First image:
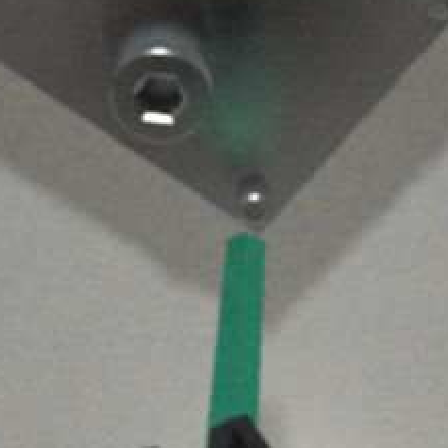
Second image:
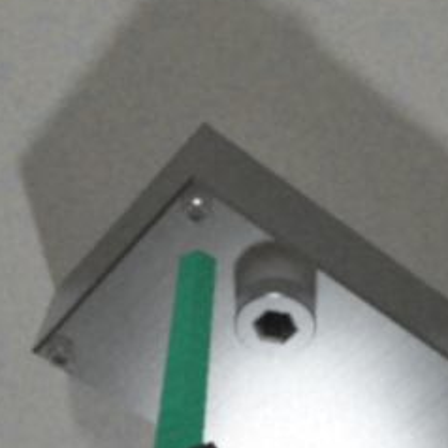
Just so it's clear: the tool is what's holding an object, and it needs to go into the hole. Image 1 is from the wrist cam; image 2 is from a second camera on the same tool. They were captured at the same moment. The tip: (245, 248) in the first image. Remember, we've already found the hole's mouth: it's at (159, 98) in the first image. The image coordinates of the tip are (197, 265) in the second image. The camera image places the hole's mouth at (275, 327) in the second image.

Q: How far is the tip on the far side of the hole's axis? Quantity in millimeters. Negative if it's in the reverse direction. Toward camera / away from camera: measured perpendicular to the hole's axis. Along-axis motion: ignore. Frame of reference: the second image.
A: -22.9

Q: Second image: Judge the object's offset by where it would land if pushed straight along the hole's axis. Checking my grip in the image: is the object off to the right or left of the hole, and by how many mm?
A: Left, 16.5 mm

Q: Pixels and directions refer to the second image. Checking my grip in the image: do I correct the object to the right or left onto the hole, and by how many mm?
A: Right, 16.5 mm

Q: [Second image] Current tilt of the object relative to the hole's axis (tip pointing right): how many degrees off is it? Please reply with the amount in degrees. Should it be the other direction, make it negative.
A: -2.4

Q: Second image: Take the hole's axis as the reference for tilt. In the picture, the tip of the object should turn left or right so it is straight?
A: right

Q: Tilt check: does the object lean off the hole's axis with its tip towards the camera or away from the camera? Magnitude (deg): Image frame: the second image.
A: 3.3° away

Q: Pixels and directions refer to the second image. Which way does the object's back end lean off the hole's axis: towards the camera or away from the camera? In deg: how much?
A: 3.3° towards

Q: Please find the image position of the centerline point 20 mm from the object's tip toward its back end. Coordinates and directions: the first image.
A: (240, 321)

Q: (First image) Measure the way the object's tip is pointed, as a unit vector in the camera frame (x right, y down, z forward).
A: [0.03, -0.50, 0.87]

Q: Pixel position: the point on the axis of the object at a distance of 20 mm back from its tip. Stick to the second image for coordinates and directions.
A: (191, 331)

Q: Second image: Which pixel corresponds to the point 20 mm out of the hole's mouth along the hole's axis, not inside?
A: (272, 395)

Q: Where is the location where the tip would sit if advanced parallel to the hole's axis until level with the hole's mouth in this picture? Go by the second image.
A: (203, 231)

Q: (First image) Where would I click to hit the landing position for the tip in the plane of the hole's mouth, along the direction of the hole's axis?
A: (245, 216)

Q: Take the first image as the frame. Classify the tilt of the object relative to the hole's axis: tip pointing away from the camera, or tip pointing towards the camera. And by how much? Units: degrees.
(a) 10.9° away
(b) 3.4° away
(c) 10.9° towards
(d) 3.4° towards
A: d

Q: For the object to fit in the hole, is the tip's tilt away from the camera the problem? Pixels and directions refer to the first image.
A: No
